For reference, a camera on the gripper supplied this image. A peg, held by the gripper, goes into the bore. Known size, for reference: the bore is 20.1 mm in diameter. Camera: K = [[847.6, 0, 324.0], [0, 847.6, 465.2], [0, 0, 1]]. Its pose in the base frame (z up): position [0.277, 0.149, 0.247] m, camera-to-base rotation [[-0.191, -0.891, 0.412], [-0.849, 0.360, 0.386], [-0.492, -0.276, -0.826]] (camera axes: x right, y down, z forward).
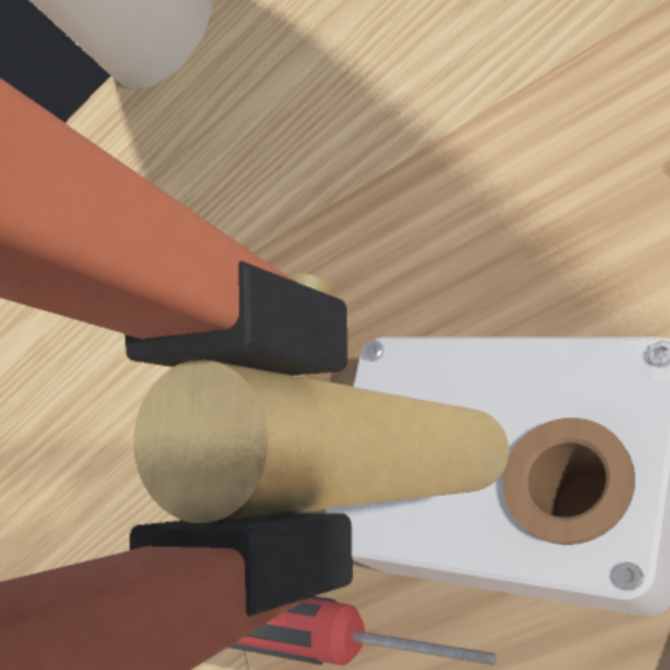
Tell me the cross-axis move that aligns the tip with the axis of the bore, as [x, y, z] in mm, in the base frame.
[-3.2, -13.8, 0.0]

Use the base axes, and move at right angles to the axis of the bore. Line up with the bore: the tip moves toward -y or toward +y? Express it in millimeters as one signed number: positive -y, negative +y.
13.8

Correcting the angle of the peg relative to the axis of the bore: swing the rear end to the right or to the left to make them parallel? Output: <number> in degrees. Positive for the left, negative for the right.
1

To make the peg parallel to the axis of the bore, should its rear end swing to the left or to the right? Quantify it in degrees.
1° left

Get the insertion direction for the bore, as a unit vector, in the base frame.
[0.00, 0.00, -1.00]

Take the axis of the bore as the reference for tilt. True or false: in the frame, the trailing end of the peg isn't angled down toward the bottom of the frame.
False

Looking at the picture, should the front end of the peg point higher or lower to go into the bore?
lower

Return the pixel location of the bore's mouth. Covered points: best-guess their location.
[565, 478]

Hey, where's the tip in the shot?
[467, 450]

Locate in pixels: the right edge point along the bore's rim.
[605, 472]

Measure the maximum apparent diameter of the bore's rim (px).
80

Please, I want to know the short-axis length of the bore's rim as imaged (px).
74

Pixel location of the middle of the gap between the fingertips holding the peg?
[294, 444]

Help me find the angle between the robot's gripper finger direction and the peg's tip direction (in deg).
0

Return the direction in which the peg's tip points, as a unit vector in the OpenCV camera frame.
[0.45, -0.01, 0.89]

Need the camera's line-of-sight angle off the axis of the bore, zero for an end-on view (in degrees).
21

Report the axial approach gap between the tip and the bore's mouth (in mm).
32.6

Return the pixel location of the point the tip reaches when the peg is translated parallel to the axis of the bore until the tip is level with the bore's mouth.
[511, 486]
